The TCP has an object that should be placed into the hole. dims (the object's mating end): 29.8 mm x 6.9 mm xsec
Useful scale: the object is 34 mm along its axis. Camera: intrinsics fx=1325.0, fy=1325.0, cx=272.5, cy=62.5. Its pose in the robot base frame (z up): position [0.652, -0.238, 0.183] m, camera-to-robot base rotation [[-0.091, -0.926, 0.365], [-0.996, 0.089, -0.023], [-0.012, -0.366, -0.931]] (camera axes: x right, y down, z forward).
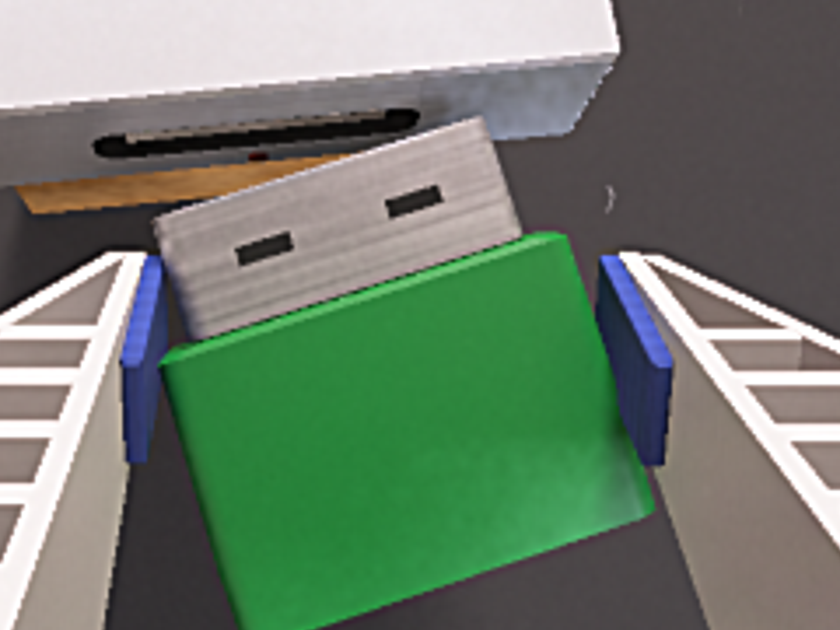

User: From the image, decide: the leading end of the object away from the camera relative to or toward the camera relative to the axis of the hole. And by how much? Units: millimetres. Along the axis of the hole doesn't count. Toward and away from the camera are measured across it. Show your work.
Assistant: Leading end at [317, 168], hole at [256, 134]
Gap along the axis ≈ 5.5 mm
Pushed straight in, it lands at [311, 109]
Its miss has a component of 19.5 px toward the camera
Scale that way ≈ 3.6 px/mm
Offset = 19.5 / 3.6 = 5.4 mm
=> toward, 5.4 mm
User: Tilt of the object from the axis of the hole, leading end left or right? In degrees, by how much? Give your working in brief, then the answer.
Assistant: Leading end at [317, 168]
30 mm back along its center line: [426, 512]
If it were straight, that would be at [358, 535]
The difference has a component of 74.6 px right
At about 12.39 px/mm, that's 74.6 / 12.39 = 6.0 mm
Its rear end leans asin(6.0 / 30) = 12° that way, so its leading end points left
=> left, 12 degrees
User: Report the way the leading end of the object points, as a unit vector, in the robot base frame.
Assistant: [0.95, 0.21, 0.22]
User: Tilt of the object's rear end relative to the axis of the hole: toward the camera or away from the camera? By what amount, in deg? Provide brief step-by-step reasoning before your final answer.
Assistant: If it were straight, the object would be seen about 73° from end-on
It's seen about 87° from end-on
Its rear end leans 87 - 73 = 14° away from the camera, so its leading end points toward the camera
=> away, 14 degrees
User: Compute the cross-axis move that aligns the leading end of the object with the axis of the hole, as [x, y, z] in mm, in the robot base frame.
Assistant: [0.0, 4.9, -5.6]
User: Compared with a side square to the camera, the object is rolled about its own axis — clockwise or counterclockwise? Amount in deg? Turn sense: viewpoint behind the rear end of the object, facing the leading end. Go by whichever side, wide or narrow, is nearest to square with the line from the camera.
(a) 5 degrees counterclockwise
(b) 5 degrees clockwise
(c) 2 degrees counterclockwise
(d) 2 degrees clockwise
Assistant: b
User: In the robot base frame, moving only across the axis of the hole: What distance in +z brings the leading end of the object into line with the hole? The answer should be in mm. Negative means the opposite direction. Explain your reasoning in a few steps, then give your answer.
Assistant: Move right ≈ -5.1 mm, along [0.00, -1.00, 0.03]
Move away from the camera ≈ 5.4 mm, along [0.00, -0.03, -1.00]
z: -5.1 × 0.03 + 5.4 × -1.0 = -5.6 mm
=> -5.6
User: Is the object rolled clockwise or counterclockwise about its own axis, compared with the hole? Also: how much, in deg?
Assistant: 0 degrees
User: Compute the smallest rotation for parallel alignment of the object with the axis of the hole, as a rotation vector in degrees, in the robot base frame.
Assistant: [0, 13, -12]
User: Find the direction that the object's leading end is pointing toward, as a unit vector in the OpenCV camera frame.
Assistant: [-0.30, -0.94, 0.13]
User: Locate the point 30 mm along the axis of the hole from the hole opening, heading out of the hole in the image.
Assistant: [289, 474]
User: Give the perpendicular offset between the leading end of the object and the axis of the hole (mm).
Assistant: 7.4 mm
